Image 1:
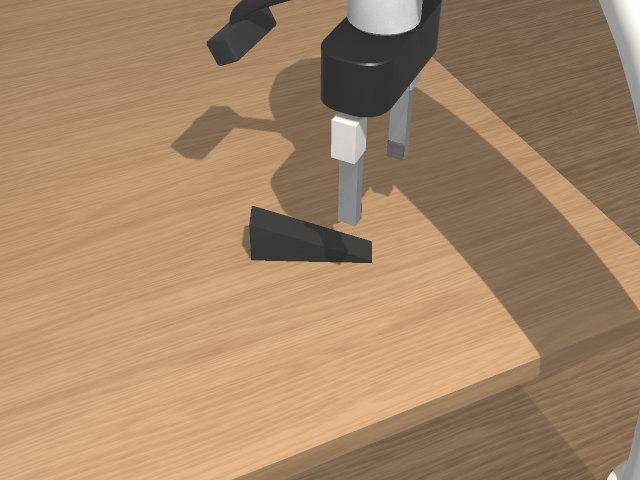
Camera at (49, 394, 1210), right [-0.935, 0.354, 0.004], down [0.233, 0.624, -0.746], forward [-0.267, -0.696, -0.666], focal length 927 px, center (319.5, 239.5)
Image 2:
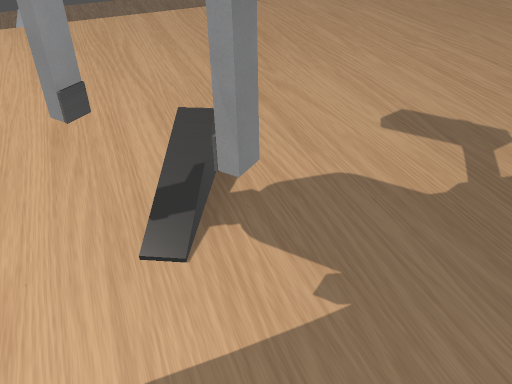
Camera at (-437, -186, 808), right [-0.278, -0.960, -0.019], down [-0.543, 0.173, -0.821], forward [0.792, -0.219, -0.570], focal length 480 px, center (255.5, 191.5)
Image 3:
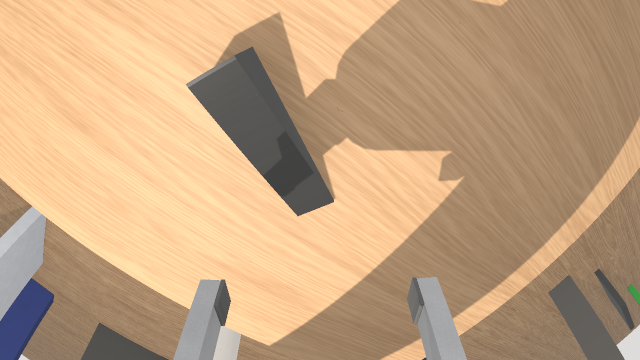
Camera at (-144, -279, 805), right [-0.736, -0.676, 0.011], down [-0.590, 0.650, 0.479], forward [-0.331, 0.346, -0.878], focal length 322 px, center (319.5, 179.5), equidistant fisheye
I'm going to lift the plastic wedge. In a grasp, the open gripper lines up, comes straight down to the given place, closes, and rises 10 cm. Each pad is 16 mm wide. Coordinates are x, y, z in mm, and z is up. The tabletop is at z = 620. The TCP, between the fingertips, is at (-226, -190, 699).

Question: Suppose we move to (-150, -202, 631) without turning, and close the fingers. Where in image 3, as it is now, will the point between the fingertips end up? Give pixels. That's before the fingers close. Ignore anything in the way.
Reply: (235, 128)

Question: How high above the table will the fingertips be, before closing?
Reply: 11 mm

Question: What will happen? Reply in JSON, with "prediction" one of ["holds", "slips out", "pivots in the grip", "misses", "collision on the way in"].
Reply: {"prediction": "holds"}

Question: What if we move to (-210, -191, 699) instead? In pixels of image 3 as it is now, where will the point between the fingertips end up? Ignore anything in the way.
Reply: (294, 275)

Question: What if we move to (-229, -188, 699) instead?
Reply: (319, 296)

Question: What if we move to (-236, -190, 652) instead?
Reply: (329, 242)

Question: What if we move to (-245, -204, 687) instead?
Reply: (362, 278)

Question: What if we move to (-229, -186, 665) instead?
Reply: (317, 253)

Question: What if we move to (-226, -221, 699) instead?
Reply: (365, 257)

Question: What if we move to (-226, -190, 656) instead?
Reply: (318, 238)

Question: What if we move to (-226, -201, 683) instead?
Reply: (333, 258)
